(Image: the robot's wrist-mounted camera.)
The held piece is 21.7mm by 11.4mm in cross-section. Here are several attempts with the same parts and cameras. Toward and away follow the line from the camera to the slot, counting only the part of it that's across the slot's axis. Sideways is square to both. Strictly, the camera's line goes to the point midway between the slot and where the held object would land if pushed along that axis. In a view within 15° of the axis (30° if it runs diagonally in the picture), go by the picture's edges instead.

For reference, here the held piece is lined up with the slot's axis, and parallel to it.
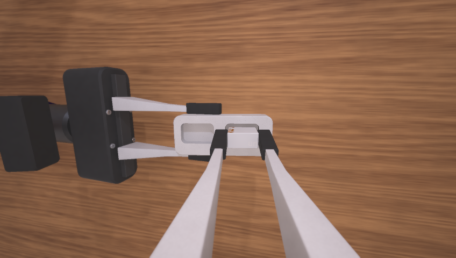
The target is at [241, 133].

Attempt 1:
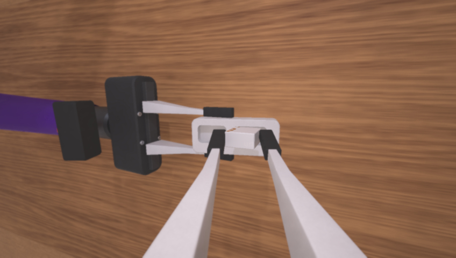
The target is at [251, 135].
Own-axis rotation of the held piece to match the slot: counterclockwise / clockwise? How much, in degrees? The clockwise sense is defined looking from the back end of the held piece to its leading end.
0.0°

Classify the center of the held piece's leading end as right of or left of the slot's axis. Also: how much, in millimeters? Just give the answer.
2 mm left

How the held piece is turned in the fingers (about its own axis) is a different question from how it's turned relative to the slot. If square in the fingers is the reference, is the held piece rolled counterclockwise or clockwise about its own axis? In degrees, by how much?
0.1° clockwise

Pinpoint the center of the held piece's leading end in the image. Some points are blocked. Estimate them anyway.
[247, 134]

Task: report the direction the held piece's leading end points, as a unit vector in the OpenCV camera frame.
[0.36, -0.17, 0.92]

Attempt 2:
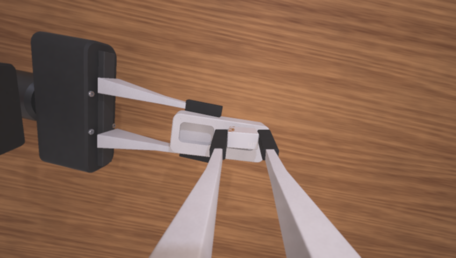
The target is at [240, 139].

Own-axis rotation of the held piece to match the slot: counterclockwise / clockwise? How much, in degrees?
6.1° clockwise

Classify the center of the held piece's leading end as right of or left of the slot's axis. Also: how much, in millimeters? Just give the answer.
4 mm right

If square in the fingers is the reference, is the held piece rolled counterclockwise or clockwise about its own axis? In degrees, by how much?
4.0° clockwise

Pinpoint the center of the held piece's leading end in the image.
[241, 133]

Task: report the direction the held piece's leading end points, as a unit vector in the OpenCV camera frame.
[0.05, -0.18, 0.98]

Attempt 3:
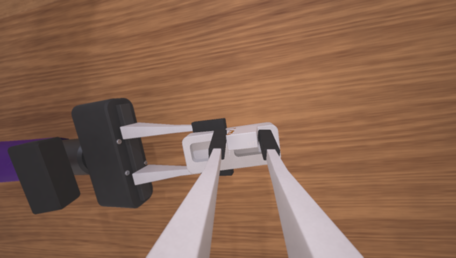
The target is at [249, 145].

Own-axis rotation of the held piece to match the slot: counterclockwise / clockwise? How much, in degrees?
1.0° clockwise

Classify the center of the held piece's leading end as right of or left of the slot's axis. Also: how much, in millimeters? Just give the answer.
4 mm left

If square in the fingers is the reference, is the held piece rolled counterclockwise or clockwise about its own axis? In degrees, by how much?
9.9° counterclockwise

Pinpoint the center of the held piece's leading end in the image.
[244, 133]

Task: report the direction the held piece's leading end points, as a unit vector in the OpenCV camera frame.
[0.18, -0.22, 0.96]

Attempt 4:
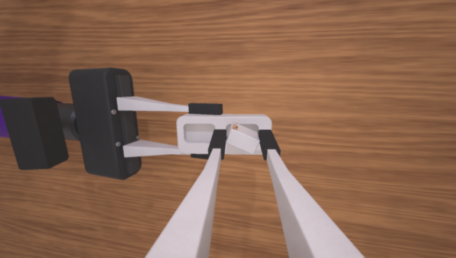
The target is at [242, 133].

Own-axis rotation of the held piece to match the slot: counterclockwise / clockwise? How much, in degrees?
23.7° counterclockwise

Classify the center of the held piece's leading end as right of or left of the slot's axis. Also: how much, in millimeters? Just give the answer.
0 mm

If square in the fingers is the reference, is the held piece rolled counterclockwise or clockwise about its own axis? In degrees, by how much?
23.6° clockwise

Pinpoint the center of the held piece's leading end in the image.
[242, 132]

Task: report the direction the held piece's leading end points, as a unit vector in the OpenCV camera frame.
[0.06, -0.25, 0.97]

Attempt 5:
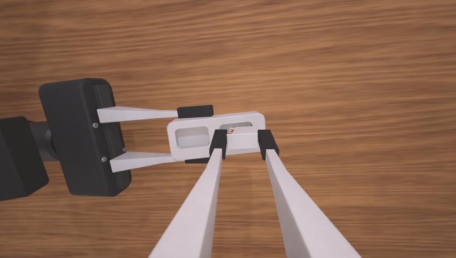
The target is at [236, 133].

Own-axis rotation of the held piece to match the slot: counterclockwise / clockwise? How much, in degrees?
1.3° counterclockwise

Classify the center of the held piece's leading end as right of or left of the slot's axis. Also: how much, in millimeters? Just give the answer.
5 mm right

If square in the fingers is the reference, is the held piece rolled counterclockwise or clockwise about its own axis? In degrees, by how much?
3.9° counterclockwise

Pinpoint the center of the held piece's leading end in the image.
[243, 133]

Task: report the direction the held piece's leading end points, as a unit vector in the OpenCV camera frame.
[0.11, -0.22, 0.97]

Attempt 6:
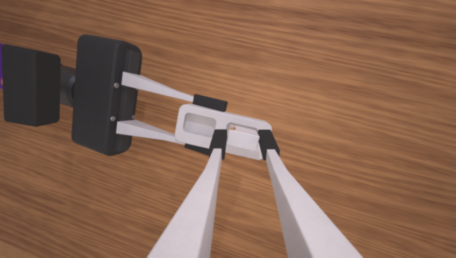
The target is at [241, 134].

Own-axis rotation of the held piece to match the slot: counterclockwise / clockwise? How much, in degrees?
0.0°

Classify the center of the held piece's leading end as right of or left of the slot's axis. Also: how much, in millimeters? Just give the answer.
0 mm

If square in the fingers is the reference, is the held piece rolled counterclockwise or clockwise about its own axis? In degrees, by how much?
12.7° clockwise

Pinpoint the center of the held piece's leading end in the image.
[241, 133]

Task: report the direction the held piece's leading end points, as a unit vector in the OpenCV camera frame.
[0.05, -0.18, 0.98]

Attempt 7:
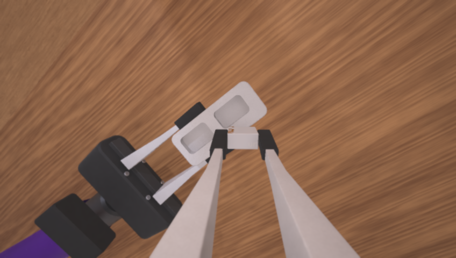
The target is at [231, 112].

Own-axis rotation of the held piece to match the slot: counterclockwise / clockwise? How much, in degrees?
38.0° counterclockwise

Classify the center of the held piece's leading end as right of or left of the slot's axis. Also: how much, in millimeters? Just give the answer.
9 mm right

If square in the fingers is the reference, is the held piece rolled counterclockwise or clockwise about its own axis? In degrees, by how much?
0.0°

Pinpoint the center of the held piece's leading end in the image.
[241, 133]

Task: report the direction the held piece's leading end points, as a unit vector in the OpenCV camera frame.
[0.04, -0.22, 0.97]
